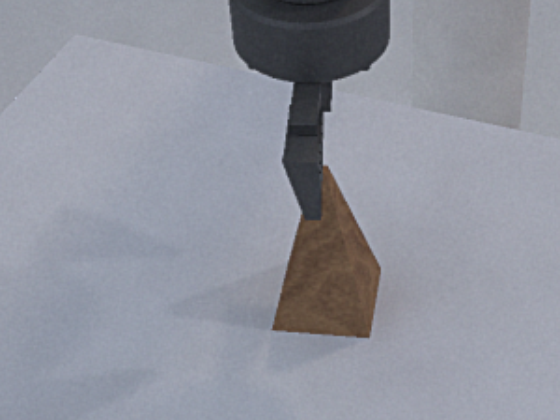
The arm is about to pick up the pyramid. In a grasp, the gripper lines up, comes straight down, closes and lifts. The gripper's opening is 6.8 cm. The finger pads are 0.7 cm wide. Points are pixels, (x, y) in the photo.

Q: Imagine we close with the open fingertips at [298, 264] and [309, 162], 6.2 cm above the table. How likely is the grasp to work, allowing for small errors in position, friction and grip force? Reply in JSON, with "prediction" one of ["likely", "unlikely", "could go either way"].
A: {"prediction": "likely"}
